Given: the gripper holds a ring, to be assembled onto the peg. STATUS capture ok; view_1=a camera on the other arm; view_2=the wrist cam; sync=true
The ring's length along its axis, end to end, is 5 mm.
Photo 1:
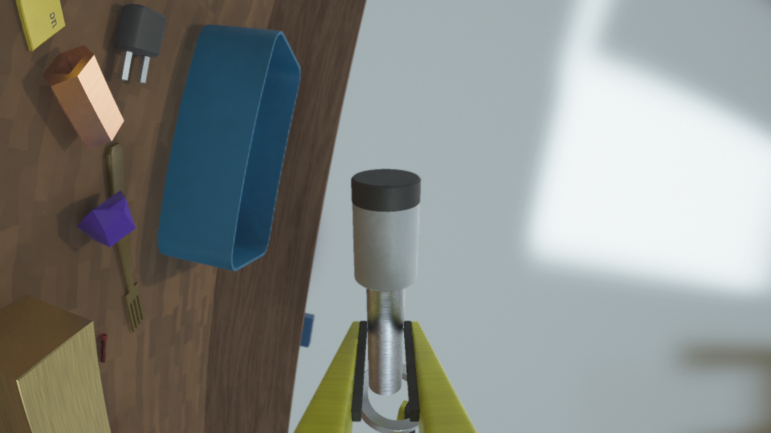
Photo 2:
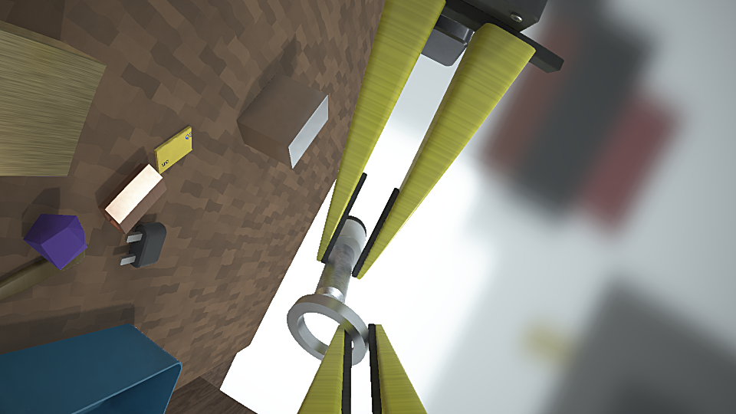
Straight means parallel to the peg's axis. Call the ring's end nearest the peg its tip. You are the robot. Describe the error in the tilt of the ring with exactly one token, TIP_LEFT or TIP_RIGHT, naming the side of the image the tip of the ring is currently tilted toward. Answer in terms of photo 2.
TIP_RIGHT
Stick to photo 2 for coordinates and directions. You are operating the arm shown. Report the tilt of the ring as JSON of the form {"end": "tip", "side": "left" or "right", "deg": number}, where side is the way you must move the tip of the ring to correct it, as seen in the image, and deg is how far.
{"end": "tip", "side": "left", "deg": 16}
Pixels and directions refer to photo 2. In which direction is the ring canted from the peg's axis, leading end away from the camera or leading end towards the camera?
towards
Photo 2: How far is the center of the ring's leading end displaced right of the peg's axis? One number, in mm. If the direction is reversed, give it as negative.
3
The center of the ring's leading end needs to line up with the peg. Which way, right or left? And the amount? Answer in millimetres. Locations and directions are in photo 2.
left, 3 mm
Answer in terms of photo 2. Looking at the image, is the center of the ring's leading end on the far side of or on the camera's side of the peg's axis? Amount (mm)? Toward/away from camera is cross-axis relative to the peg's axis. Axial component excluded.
far side, 5 mm
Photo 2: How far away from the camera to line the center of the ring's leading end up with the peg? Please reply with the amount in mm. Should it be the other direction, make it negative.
-5
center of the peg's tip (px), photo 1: [385, 387]
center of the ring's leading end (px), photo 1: [395, 395]
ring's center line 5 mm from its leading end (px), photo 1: [392, 399]
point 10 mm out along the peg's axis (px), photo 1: [385, 404]
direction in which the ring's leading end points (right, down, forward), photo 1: [0.22, -0.74, -0.64]
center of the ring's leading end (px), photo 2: [330, 327]
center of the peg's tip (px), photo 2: [327, 303]
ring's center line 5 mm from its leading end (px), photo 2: [324, 336]
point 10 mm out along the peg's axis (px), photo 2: [324, 317]
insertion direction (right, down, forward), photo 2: [0.05, -0.27, 0.96]
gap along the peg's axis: 8 mm
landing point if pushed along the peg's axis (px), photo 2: [333, 315]
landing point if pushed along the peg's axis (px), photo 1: [395, 380]
